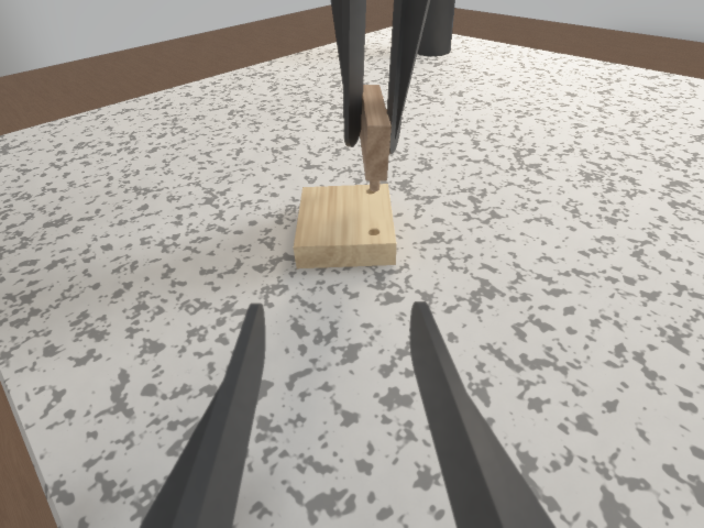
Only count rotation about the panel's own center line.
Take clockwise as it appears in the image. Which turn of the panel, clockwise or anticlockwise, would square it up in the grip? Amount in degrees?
22° clockwise
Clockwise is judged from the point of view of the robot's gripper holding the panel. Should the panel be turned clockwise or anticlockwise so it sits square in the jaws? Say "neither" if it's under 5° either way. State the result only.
Clockwise
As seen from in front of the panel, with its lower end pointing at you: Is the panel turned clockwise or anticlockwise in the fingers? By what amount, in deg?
22° clockwise
